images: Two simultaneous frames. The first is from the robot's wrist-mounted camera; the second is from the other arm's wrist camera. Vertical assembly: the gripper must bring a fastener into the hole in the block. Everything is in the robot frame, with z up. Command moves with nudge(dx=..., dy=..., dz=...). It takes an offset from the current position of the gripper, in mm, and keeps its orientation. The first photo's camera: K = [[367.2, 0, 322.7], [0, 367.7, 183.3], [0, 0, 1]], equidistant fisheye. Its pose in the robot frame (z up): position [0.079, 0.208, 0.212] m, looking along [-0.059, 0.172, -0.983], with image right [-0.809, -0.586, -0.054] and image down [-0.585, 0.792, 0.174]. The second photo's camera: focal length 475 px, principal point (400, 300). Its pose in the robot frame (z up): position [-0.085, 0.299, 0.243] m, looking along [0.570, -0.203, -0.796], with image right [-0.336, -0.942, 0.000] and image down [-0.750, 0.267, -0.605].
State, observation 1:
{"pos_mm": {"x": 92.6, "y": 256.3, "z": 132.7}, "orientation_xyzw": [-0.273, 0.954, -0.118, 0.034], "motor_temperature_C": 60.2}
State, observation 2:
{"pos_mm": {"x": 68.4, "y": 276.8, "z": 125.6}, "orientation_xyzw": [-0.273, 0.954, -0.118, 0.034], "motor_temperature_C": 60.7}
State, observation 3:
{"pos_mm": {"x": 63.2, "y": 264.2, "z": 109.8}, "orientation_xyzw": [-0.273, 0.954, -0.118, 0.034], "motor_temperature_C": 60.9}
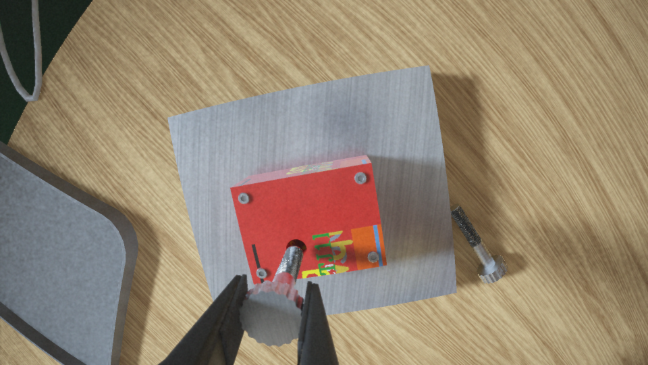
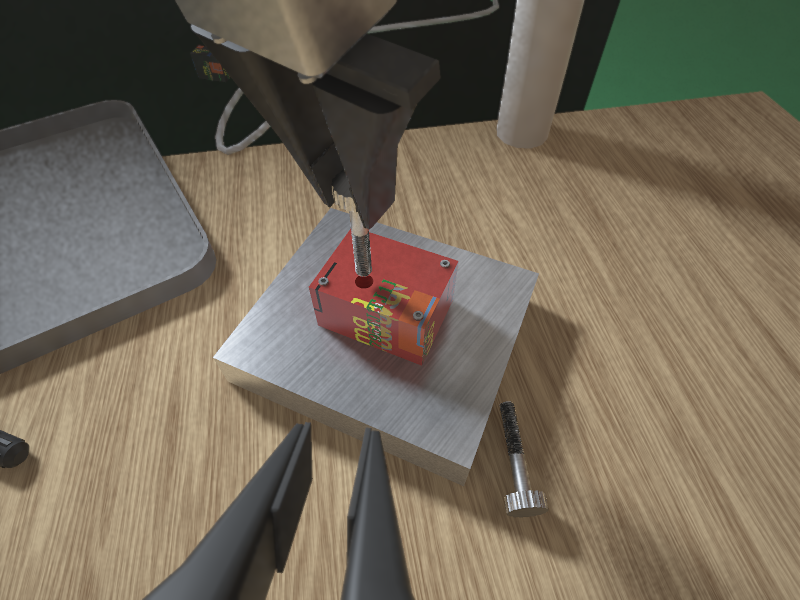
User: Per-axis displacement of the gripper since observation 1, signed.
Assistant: {"x": -29.4, "y": 7.9, "z": -22.9}

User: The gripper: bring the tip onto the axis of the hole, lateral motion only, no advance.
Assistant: nudge(dx=-0.2, dy=0.4, dz=0.0)

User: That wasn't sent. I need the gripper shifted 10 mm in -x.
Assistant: nudge(dx=-10.0, dy=0.0, dz=0.0)
